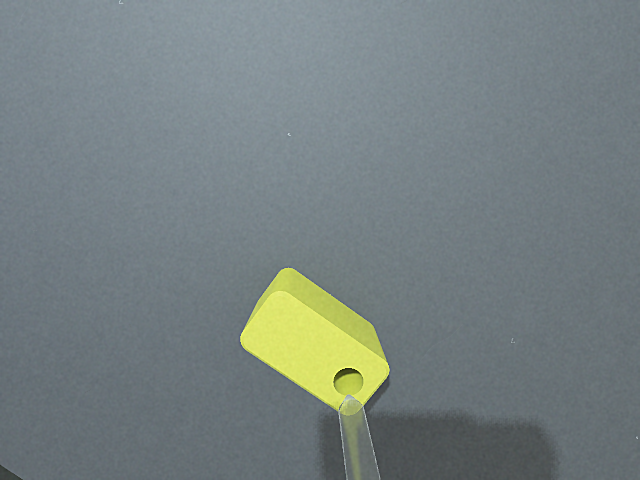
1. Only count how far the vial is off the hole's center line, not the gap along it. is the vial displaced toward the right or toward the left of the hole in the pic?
toward the left

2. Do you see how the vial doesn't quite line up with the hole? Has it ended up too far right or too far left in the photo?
It's ended up too far left.

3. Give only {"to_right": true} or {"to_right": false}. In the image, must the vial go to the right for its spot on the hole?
{"to_right": true}
